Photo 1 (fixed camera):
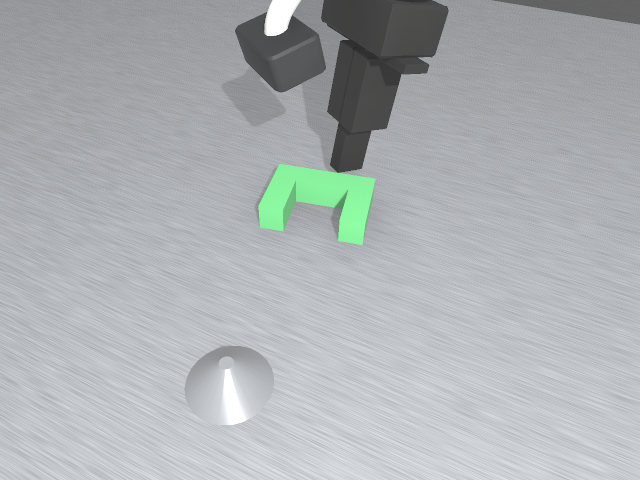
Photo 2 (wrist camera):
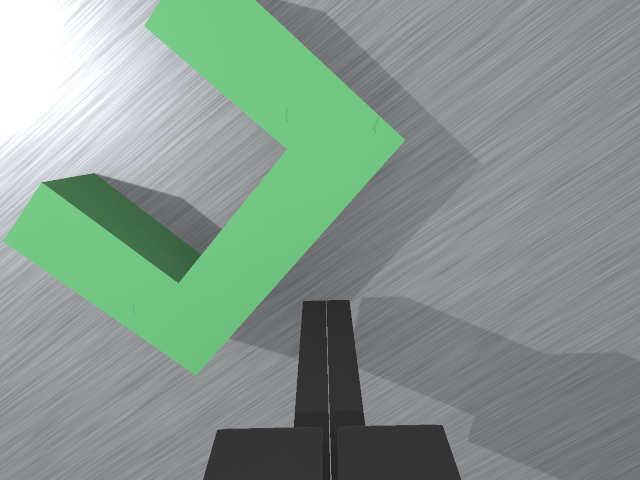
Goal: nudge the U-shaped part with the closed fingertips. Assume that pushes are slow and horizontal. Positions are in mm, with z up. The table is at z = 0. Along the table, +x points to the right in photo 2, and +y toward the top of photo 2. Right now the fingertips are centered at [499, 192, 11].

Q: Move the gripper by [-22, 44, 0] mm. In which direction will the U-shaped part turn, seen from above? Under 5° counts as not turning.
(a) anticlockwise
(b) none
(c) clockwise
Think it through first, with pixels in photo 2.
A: The push goes from [327, 335] to [235, 168].
In photo 2, it goes mostly up.
The center of mass is at [225, 199].
The push's line passes right of the center of mass.
Pushing up, right of the center of mass, turns it counterclockwise.
Answer: a
